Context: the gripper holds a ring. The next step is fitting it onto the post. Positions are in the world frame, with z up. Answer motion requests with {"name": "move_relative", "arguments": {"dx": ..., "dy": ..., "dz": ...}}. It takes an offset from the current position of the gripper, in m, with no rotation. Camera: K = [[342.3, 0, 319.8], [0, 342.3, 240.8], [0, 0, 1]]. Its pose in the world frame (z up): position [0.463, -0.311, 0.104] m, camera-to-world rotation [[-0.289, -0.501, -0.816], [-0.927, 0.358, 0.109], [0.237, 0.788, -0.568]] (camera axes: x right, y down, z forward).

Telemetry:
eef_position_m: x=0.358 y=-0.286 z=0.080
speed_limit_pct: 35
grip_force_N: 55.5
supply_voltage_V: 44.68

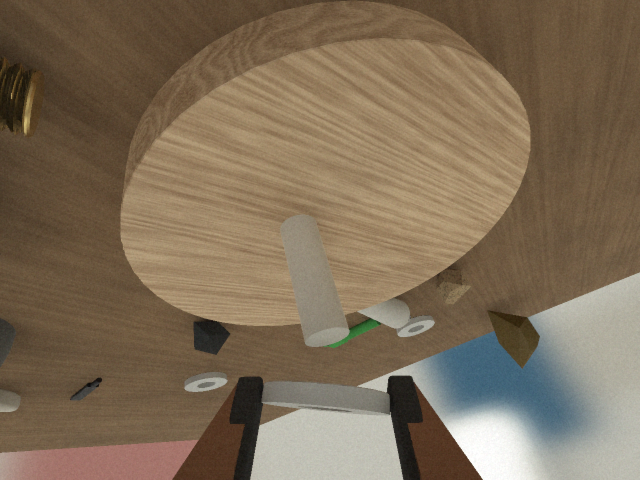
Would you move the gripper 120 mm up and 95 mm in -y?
{"name": "move_relative", "arguments": {"dx": 0.000, "dy": -0.095, "dz": 0.120}}
